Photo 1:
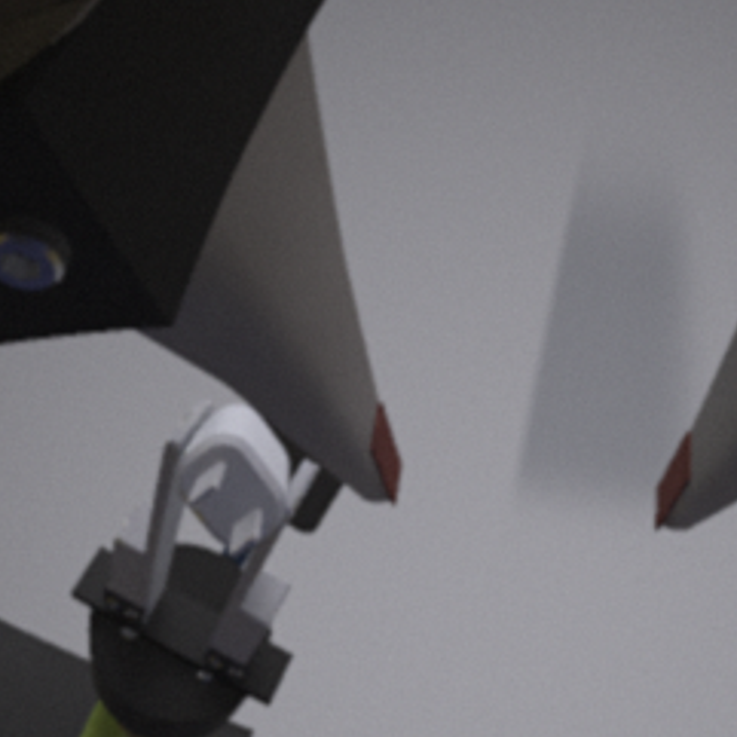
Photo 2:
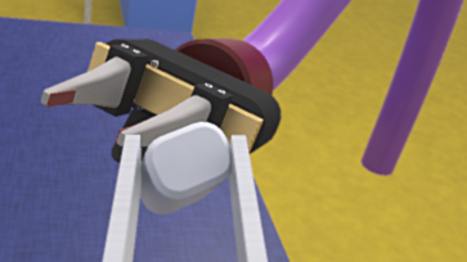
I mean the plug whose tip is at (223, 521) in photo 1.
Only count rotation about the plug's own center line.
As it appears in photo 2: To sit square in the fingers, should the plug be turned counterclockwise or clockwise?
clockwise
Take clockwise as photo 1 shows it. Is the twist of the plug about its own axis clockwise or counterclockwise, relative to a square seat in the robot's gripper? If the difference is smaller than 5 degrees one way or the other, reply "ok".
clockwise
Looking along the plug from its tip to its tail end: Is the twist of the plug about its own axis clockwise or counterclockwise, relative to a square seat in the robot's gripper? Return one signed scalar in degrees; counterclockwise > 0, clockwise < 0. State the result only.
-25
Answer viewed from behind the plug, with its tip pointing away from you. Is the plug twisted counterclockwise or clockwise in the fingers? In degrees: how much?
25 degrees counterclockwise
